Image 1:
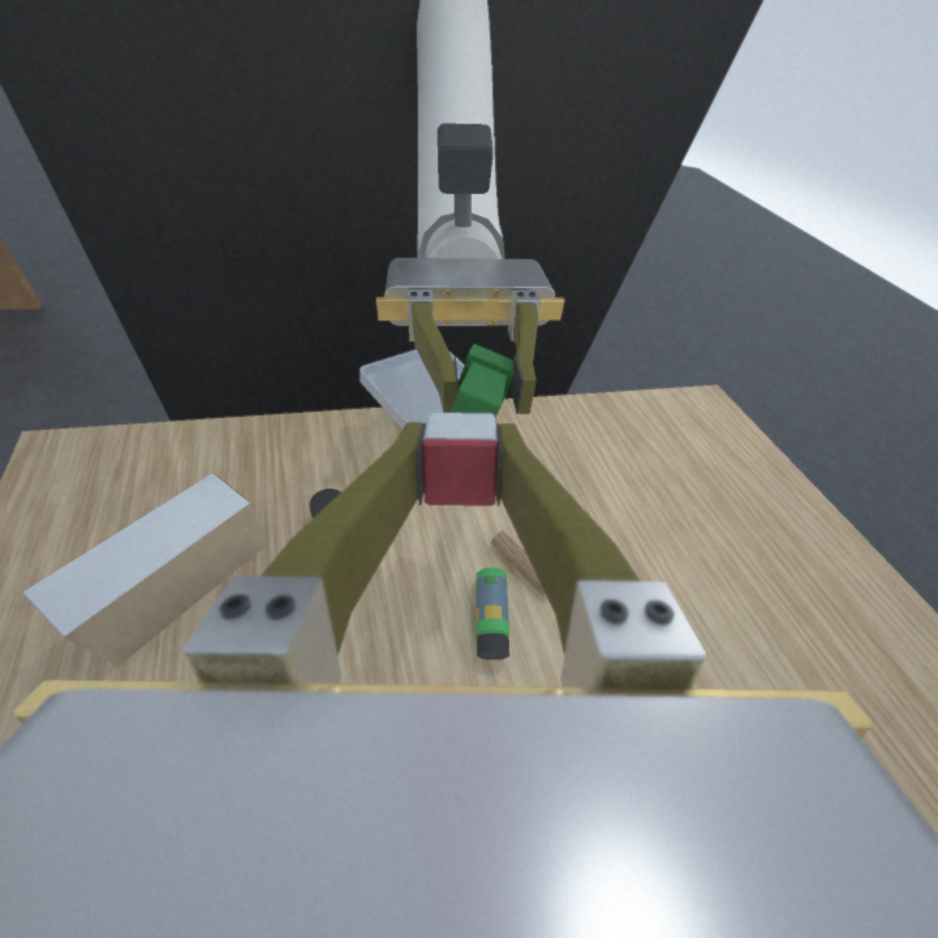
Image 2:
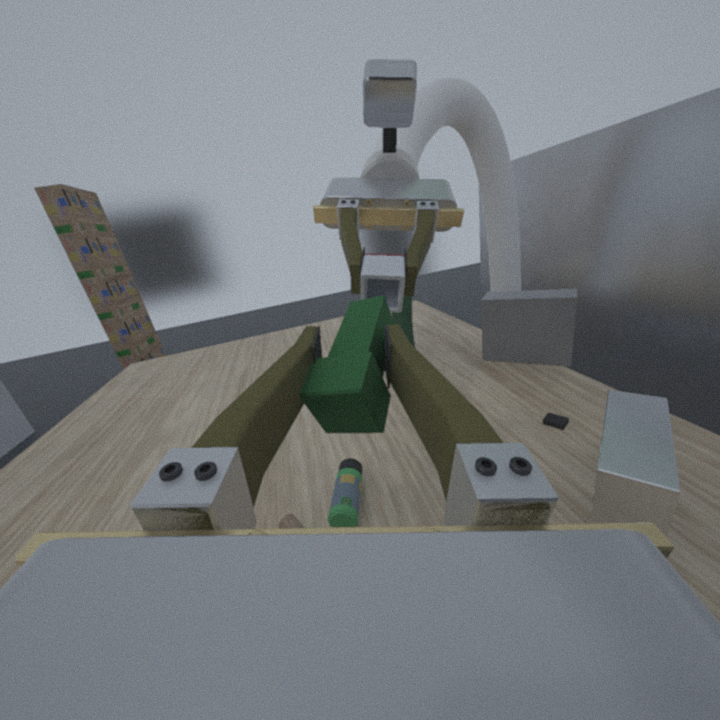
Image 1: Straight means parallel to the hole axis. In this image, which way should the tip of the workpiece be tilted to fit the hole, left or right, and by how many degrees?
Right, 8 degrees
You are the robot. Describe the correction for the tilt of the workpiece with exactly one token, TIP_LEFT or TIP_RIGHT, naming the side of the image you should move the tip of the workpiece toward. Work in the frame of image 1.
TIP_RIGHT
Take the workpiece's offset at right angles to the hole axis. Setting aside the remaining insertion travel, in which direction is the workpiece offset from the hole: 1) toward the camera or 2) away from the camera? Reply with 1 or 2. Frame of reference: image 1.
1
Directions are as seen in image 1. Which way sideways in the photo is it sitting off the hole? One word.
right
